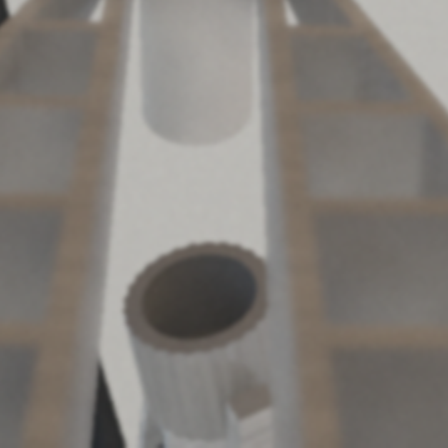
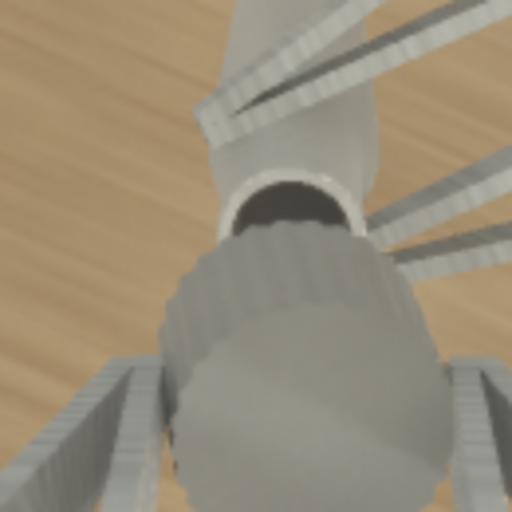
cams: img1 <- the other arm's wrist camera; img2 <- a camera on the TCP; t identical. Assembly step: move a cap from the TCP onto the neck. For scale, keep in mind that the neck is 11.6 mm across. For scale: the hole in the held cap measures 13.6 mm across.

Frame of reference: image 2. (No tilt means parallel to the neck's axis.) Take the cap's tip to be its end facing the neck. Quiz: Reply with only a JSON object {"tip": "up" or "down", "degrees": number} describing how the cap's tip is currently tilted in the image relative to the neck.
{"tip": "up", "degrees": 7}
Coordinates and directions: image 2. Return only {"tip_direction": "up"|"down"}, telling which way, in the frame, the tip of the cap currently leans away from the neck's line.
{"tip_direction": "up"}
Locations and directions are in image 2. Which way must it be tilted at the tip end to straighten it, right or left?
right
